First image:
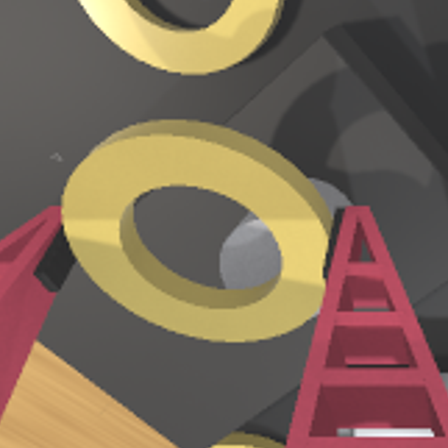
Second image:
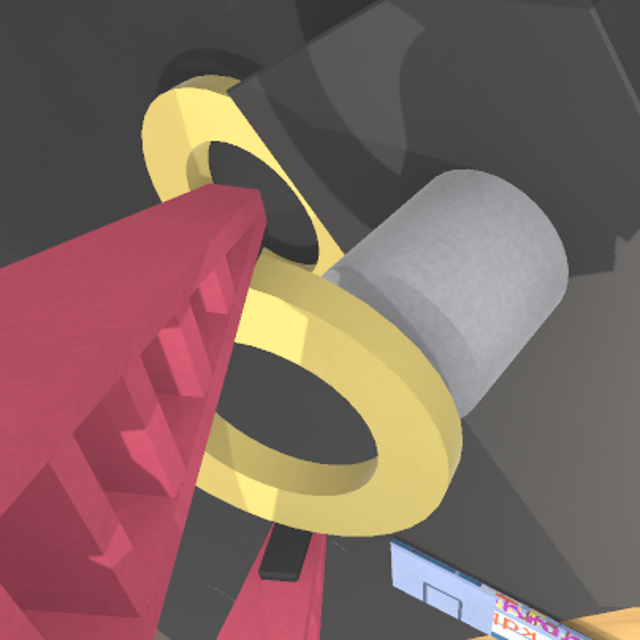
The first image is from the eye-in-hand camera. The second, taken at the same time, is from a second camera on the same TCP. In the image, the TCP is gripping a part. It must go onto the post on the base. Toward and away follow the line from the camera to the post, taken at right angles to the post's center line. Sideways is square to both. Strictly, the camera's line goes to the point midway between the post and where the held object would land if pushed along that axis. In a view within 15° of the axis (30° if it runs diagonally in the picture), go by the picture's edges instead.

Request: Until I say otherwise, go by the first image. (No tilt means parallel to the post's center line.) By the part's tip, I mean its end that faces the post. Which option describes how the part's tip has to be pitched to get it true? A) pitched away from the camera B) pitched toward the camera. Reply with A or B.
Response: A

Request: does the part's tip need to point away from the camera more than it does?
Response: yes

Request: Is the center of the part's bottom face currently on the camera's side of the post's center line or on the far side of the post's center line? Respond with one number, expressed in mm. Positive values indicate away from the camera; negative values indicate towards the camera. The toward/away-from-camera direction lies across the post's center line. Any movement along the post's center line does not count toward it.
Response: -3.3

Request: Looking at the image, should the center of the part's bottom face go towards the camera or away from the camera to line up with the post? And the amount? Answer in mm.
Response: away, 3.3 mm
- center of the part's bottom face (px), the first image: x=213, y=233
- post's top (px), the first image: x=279, y=272
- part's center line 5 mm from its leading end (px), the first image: x=203, y=250
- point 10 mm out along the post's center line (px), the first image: x=263, y=298
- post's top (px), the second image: x=394, y=348
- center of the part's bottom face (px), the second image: x=289, y=393
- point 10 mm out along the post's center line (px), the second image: x=343, y=402
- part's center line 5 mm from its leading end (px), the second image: x=270, y=422
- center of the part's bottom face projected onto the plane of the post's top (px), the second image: x=322, y=361
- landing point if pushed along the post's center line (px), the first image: x=226, y=219
